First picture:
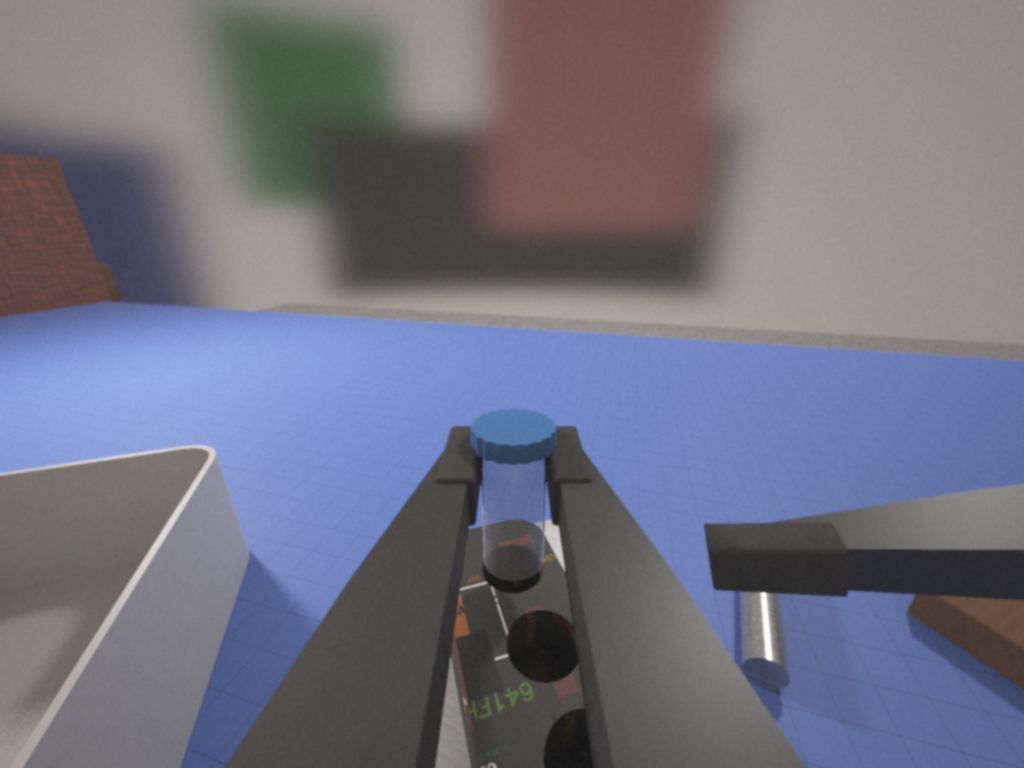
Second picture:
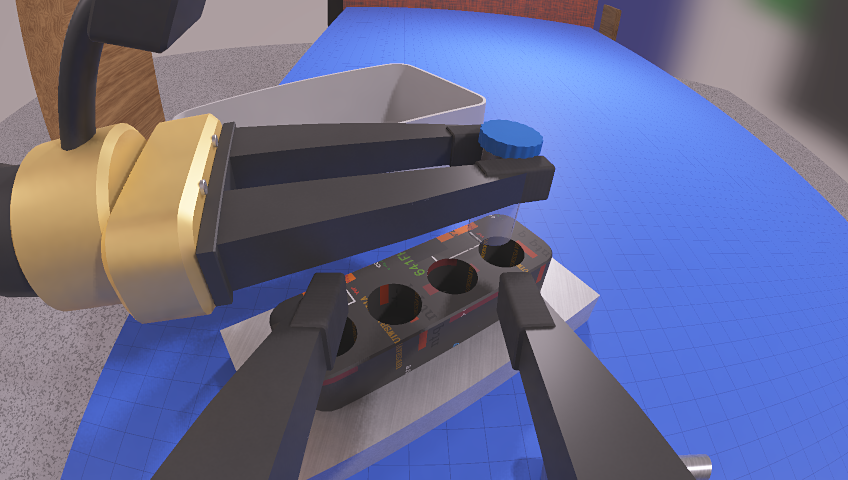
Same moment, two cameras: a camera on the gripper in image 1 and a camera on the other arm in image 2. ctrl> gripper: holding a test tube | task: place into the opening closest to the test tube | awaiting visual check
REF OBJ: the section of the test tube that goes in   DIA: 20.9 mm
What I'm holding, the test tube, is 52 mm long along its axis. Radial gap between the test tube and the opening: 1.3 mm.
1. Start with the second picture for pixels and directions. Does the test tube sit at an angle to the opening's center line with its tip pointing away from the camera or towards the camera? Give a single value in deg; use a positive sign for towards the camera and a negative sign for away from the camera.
1
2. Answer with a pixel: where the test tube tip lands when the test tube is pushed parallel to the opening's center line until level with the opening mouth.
(484, 255)
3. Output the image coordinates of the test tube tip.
(489, 233)
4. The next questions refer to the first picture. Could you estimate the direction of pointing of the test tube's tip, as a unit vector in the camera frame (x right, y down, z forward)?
[0.00, 0.94, 0.35]
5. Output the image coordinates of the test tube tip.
(513, 559)
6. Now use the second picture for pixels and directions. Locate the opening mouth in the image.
(501, 251)
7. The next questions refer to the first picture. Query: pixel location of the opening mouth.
(512, 567)
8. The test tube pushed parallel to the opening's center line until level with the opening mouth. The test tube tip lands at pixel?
(513, 588)
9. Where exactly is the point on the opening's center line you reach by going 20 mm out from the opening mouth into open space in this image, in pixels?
(512, 526)
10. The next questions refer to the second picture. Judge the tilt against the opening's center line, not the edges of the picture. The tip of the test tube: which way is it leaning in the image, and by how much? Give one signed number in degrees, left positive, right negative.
2°
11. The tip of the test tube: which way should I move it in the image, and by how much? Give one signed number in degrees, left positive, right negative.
-2°
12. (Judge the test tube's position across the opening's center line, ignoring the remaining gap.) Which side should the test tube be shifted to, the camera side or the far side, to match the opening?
The far side, 6 mm.
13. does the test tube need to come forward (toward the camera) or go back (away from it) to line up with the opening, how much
back, 6 mm
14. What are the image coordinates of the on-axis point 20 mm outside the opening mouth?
(508, 219)
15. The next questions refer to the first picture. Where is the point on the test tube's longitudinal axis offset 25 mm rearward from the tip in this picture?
(513, 498)
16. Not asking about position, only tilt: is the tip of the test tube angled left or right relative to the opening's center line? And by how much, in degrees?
0°
